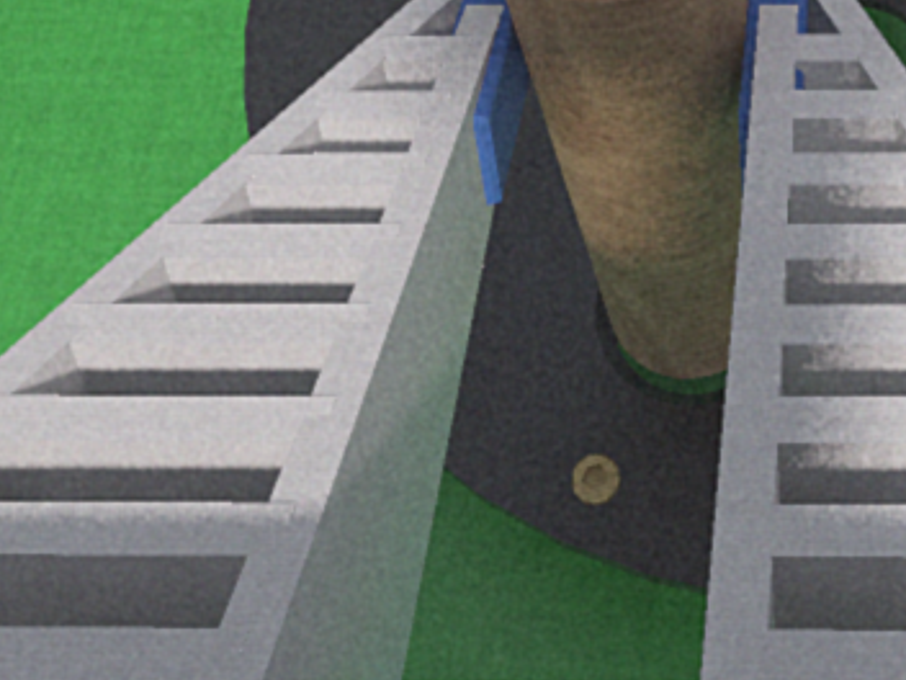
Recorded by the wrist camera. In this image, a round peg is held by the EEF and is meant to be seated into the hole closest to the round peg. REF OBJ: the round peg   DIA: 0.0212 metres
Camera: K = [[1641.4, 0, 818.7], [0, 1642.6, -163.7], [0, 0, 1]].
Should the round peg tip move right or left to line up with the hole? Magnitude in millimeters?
Right, 0.1 mm
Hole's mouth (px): (694, 304)
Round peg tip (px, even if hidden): (692, 300)
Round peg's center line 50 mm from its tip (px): (656, 123)
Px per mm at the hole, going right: 7.8
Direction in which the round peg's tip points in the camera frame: [0.01, 0.59, 0.80]
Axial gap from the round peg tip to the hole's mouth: 1.5 mm
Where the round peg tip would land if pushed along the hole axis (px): (693, 304)
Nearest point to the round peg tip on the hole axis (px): (694, 300)
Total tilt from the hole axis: 0°
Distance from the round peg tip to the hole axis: 0.1 mm
